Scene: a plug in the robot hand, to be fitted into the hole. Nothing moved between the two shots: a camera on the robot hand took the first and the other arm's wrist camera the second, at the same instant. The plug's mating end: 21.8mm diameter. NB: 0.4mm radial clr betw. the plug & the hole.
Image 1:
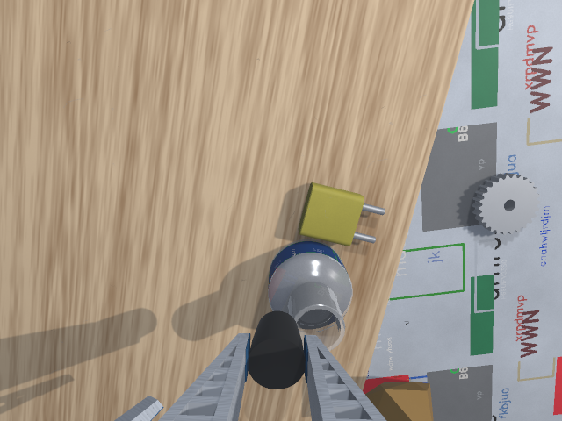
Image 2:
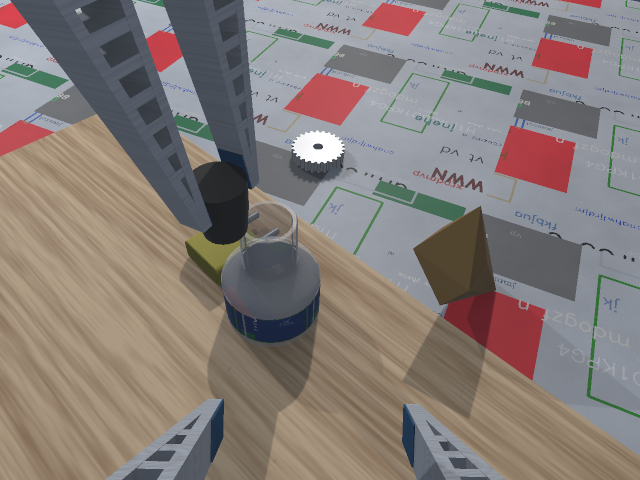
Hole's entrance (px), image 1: (318, 329)
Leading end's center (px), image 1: (277, 329)
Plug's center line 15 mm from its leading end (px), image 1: (277, 348)
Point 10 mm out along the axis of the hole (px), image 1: (320, 341)
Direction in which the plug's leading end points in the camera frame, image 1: [0.00, -0.24, 0.97]
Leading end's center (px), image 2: (225, 227)
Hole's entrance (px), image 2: (267, 220)
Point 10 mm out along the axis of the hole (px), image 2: (266, 204)
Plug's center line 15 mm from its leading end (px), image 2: (220, 201)
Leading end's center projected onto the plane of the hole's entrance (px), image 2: (227, 242)
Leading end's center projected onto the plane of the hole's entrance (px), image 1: (277, 318)

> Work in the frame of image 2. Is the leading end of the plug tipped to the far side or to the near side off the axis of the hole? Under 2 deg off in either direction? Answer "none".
none

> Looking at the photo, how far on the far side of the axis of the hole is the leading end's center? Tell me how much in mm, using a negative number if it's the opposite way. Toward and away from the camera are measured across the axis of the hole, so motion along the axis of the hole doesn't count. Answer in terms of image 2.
-10

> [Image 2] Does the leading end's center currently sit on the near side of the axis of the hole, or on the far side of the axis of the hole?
Near side

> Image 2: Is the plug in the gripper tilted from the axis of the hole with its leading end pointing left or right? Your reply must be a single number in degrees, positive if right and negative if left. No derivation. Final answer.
1

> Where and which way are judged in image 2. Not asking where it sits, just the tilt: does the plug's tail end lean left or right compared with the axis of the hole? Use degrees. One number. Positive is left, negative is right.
1
